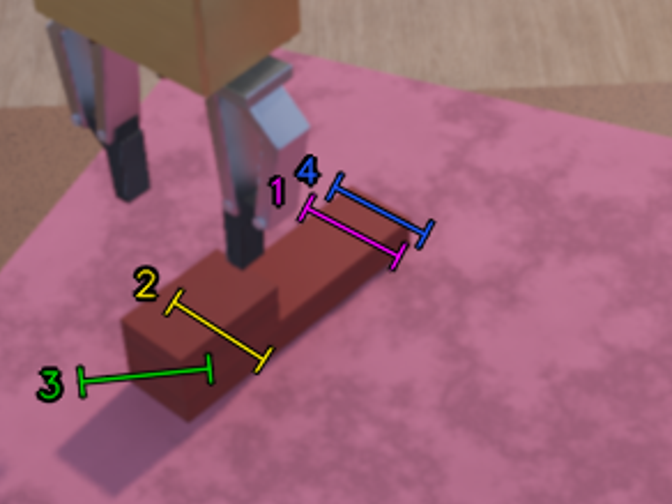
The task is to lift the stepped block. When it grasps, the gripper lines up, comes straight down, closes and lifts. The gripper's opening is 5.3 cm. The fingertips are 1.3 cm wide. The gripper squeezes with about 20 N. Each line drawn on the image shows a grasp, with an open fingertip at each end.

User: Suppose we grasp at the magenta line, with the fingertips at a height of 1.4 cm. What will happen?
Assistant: It's held firmly, and lifts cleanly.
